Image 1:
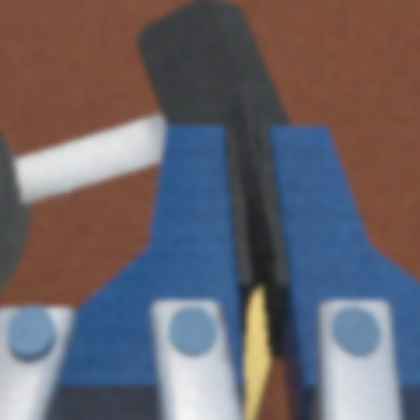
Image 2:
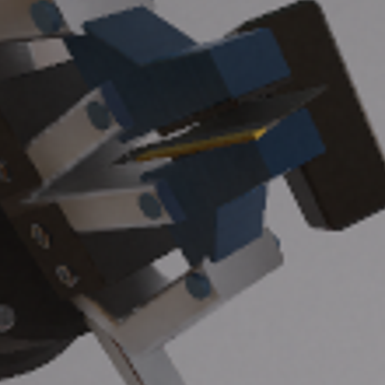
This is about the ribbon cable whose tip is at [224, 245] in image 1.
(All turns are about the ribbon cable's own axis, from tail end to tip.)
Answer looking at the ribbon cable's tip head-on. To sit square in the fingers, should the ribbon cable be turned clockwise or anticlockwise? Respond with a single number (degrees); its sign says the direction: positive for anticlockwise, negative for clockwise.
9
